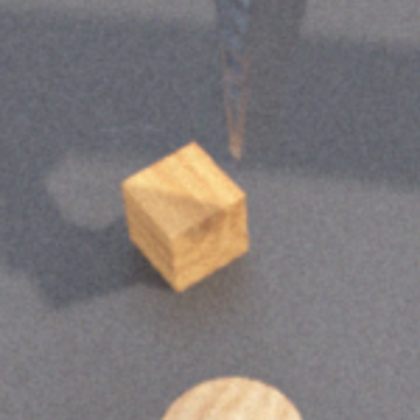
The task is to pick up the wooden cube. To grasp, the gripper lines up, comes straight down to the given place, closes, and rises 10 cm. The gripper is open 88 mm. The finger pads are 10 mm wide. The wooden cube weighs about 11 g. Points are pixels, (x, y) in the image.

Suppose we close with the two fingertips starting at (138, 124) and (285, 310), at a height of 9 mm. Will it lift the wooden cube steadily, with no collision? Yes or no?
Yes
